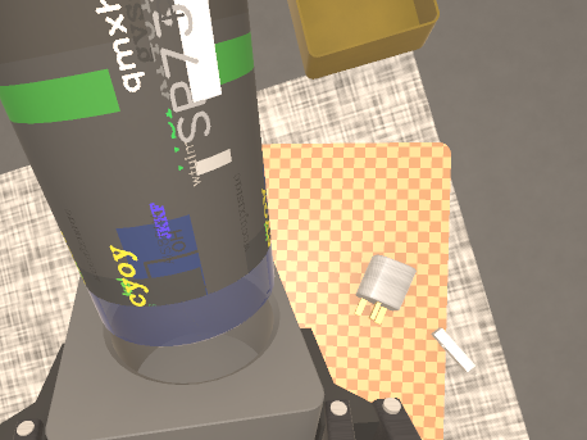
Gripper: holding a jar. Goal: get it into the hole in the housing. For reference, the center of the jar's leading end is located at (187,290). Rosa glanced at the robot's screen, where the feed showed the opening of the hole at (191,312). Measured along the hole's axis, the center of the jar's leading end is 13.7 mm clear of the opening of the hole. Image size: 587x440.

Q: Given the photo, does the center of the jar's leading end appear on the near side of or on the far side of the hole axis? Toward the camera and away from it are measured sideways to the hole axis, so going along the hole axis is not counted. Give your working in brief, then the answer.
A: Leading end at (187,290), hole at (191,312)
Gap along the axis ≈ 13.7 mm
Pushed straight in, it lands at (192,322)
Its miss has a component of 9.5 px to the near side
Scale that way ≈ 2.06 px/mm
Offset = 9.5 / 2.06 = 4.6 mm
Final answer: Near side

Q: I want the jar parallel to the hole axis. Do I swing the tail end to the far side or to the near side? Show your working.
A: If it were straight, the jar would be seen about 50° from end-on
It's seen about 57° from end-on
Its tail end leans 57 - 50 = 7° to the far side, so its leading end points to the near side
Final answer: Near side
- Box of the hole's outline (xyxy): [109, 264, 273, 379]
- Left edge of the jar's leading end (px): (109,308)
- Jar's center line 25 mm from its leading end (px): (167,215)
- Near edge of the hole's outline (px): (200,377)
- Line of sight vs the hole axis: 47°
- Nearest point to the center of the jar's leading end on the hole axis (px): (187,281)
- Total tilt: 9°
